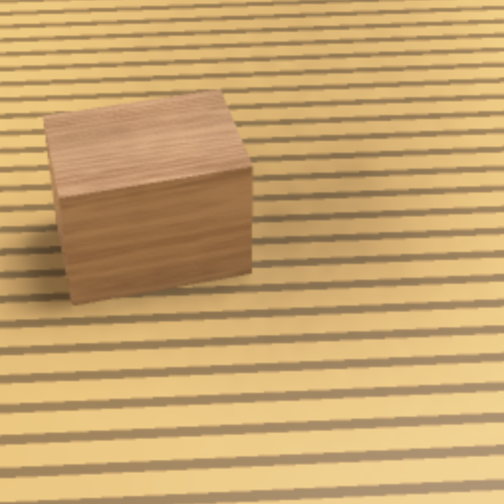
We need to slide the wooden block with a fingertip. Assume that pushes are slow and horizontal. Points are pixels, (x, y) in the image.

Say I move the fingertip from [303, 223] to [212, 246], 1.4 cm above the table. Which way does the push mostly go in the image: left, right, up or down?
left

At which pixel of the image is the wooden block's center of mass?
[147, 195]

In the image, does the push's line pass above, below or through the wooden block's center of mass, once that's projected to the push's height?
Below it

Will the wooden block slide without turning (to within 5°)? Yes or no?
No
